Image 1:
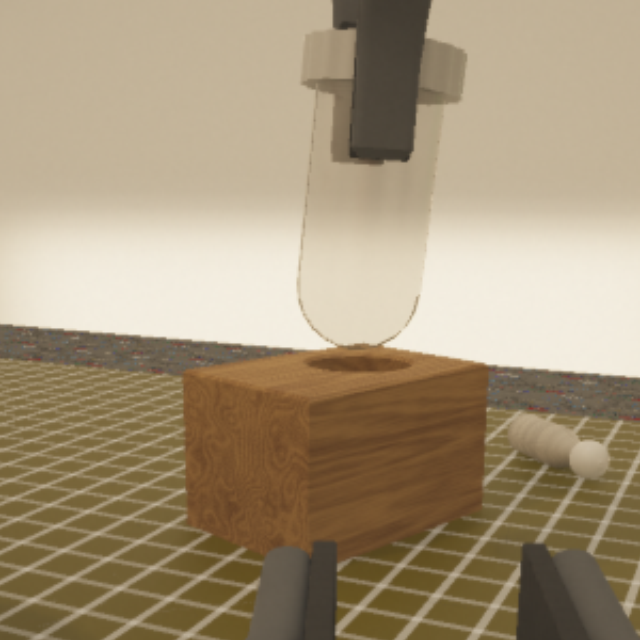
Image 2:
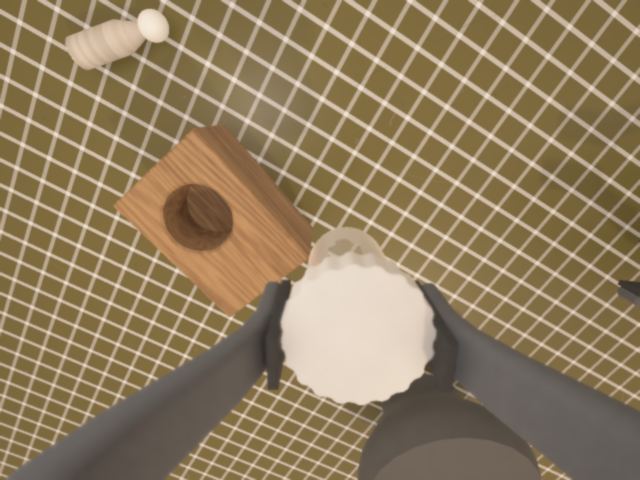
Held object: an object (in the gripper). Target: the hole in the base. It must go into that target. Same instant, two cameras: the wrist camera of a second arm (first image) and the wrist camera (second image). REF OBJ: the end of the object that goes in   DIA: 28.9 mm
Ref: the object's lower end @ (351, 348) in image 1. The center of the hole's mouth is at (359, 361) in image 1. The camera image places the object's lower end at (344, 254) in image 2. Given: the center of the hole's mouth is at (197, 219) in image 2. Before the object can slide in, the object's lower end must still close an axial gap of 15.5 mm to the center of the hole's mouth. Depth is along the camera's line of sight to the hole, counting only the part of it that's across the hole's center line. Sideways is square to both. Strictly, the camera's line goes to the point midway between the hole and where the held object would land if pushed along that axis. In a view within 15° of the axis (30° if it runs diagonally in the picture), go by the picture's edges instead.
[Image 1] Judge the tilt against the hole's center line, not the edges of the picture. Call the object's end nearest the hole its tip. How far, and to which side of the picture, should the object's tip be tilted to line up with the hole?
6° to the right
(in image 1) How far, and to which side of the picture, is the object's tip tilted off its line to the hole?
6° to the left
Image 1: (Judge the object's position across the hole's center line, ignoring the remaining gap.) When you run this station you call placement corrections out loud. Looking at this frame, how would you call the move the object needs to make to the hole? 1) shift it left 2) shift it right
2
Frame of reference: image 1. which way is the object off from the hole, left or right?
left
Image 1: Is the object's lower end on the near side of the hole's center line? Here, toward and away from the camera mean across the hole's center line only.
Yes
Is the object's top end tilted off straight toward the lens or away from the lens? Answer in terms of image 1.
Away from the lens, 2 degrees.
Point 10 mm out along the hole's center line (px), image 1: (359, 329)
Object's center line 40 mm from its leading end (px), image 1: (371, 173)
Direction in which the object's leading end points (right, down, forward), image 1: [-0.11, 0.97, 0.22]
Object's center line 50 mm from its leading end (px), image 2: (352, 305)
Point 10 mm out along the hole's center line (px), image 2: (189, 226)
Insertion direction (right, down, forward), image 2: [0.01, -0.35, 0.94]
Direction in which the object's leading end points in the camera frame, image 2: [0.03, -0.25, 0.97]
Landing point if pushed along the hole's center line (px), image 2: (342, 241)
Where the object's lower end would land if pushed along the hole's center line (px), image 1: (350, 412)
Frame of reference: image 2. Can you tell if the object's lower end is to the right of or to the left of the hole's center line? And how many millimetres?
Right, 64.7 mm
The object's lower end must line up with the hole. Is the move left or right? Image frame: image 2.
Left
